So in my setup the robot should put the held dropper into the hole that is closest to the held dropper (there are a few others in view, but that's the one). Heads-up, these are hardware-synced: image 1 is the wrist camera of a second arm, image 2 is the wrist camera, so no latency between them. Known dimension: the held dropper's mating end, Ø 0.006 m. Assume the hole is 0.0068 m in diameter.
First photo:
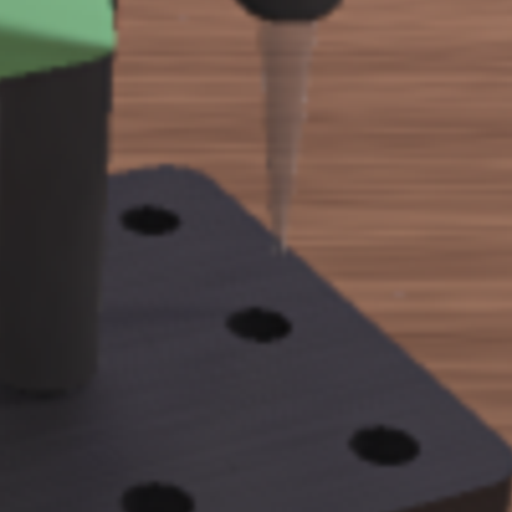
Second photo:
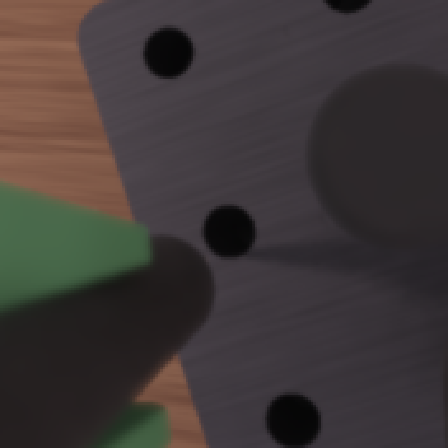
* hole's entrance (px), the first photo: [258, 324]
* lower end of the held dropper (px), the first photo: [278, 254]
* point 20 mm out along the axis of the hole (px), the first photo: [274, 148]
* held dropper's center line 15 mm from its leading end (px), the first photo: [283, 117]
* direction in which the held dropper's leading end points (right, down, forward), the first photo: [0.01, 0.91, 0.41]
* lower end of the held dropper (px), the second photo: [203, 258]
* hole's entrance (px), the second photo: [229, 231]
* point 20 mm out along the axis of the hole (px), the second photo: [199, 238]
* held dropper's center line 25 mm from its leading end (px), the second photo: [166, 285]
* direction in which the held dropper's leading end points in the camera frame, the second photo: [0.24, 0.05, 0.97]
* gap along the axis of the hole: 6.5 mm
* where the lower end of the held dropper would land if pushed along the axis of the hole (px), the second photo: [212, 255]
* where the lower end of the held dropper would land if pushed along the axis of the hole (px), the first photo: [273, 309]
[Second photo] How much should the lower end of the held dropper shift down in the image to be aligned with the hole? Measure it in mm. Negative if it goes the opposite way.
-3.0
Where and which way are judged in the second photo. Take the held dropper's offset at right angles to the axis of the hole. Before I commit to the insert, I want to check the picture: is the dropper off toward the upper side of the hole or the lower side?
It's off toward the lower side in the picture.
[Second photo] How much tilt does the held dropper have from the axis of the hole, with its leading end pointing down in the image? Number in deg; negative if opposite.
-3
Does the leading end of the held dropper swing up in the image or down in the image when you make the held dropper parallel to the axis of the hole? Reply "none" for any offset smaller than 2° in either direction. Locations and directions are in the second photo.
down
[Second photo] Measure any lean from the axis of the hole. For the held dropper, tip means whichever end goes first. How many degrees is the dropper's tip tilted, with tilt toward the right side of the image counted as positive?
-2°
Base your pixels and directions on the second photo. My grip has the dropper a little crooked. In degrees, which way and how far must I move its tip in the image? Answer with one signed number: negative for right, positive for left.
-2°
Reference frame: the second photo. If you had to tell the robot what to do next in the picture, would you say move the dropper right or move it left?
I'd say move it right.
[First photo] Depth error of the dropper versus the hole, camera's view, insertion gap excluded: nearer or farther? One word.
farther
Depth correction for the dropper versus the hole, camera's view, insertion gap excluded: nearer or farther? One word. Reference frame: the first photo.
nearer
